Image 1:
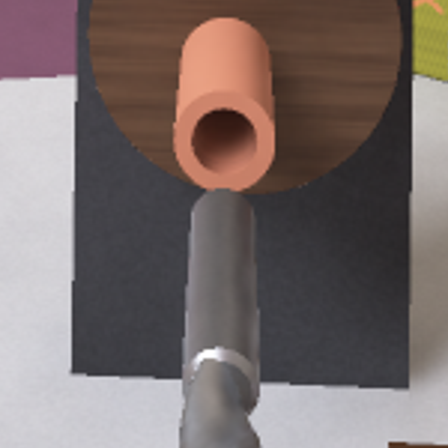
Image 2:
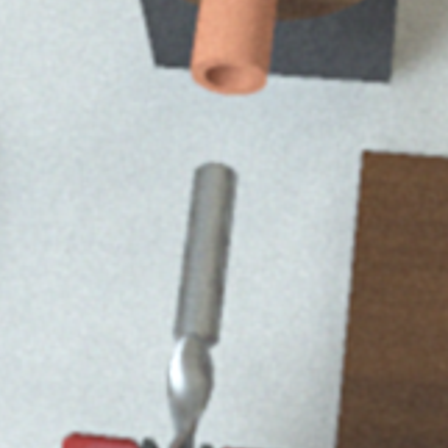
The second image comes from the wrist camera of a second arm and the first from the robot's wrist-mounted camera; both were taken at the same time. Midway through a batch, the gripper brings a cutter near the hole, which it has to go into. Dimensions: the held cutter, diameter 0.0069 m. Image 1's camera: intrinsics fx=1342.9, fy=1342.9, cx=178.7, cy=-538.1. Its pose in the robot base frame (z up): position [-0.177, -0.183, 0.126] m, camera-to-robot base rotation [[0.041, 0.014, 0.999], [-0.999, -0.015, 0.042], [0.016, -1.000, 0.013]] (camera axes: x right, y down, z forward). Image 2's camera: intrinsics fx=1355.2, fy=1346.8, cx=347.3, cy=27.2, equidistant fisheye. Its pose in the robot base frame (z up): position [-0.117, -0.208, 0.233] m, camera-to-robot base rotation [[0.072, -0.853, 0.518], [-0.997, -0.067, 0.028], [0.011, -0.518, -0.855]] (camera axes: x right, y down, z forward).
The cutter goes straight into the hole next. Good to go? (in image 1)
Yes. It's lined up and straight, so guide it straight in.
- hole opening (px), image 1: [224, 141]
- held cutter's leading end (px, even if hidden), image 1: [223, 216]
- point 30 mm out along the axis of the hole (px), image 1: [222, 291]
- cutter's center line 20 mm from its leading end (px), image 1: [221, 333]
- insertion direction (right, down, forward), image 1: [0.04, 0.01, 1.00]
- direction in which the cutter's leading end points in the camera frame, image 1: [0.04, 0.01, 1.00]
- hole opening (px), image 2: [228, 77]
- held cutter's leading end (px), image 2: [216, 170]
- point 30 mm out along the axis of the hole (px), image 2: [206, 252]
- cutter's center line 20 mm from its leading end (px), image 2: [201, 291]
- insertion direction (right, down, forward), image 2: [0.07, -0.85, 0.52]
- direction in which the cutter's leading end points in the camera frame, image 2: [0.07, -0.85, 0.52]
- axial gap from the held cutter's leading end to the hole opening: 16.3 mm
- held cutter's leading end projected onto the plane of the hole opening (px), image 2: [228, 78]
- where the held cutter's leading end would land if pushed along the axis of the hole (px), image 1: [224, 142]
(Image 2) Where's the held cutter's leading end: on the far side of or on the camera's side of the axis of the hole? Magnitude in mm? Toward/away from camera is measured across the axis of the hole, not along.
0.1 mm to the far side
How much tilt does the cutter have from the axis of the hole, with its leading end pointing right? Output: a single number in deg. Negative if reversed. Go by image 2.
0
